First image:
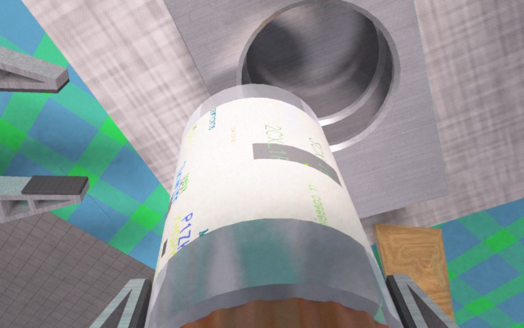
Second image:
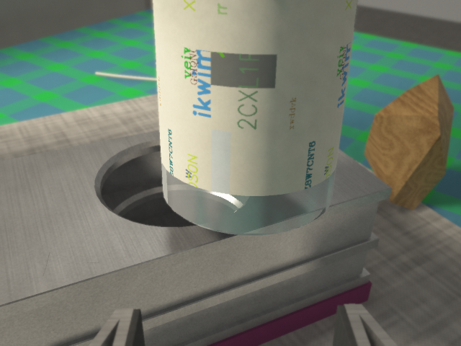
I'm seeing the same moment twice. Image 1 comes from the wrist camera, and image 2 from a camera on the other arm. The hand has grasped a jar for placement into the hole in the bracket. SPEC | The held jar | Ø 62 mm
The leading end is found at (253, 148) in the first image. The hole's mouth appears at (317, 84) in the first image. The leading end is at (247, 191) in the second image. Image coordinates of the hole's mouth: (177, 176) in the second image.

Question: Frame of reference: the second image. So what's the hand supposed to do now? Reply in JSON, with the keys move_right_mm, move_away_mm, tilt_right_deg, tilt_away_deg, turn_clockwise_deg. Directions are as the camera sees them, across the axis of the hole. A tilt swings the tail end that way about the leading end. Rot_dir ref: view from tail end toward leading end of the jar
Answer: {"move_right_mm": -27.6, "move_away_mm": 25.6, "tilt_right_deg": 0, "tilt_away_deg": -6, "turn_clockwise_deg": 0}
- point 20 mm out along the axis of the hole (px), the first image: (321, 104)
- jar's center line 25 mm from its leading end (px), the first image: (256, 181)
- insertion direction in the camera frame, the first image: [0.04, -0.54, 0.84]
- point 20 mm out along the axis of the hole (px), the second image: (176, 134)
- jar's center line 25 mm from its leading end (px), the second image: (249, 128)
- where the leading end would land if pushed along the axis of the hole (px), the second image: (246, 212)
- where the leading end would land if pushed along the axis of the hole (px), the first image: (254, 137)

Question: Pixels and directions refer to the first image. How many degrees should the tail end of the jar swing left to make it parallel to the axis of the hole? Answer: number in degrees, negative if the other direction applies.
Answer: 6.0

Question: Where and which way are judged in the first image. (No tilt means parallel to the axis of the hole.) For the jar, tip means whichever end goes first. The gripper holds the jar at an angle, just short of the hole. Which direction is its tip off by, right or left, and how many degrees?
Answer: Left, 6.0 degrees
